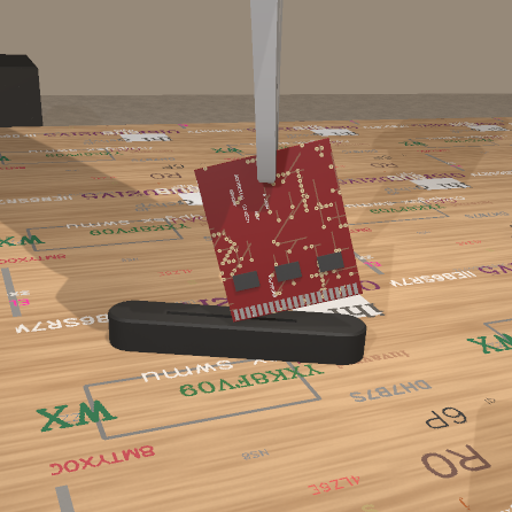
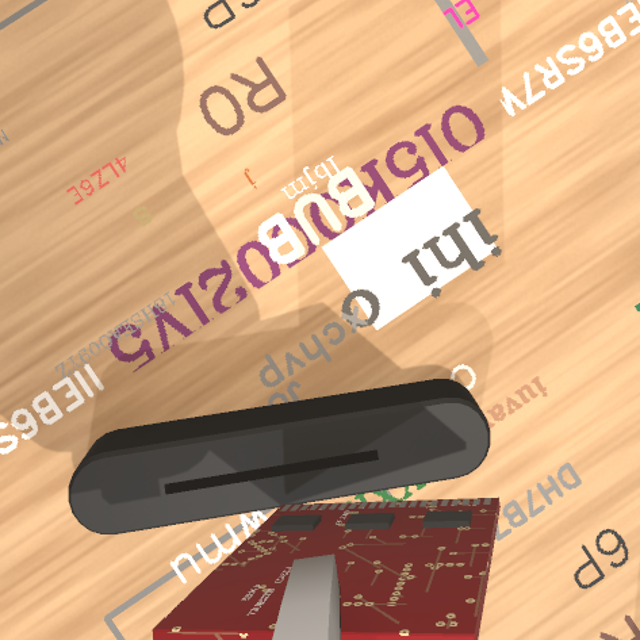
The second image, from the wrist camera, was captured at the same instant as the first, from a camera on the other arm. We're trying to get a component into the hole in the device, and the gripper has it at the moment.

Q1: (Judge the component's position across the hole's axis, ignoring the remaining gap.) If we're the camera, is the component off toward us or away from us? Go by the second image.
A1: away from us

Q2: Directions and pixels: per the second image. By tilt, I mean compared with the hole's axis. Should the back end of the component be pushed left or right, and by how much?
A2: Right, 18°

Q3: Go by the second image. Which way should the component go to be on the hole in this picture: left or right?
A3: left

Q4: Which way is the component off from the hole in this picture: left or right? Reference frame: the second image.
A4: right

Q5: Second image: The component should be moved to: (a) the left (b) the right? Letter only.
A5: a

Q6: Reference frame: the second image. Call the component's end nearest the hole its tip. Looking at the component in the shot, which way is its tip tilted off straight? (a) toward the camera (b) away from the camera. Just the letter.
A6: b

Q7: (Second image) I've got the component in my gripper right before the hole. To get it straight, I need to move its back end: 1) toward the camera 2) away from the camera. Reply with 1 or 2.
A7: 2
